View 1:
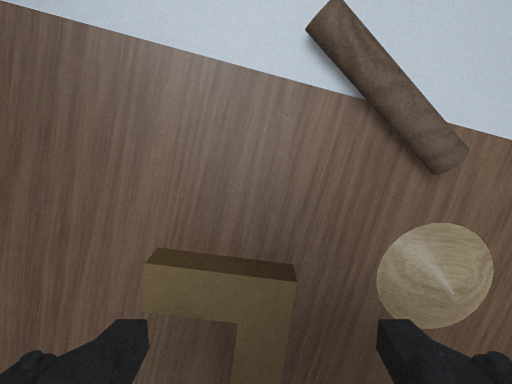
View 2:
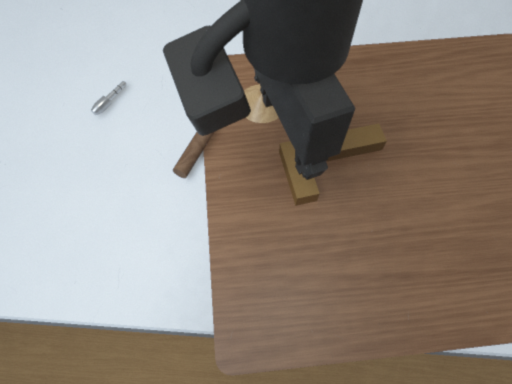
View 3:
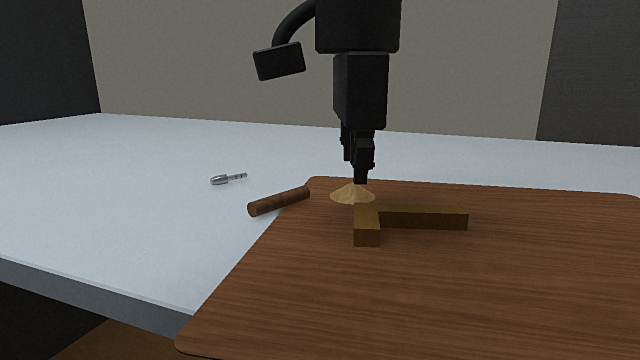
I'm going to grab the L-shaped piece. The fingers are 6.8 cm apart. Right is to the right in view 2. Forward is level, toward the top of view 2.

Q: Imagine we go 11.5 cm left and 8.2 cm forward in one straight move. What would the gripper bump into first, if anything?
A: Nothing
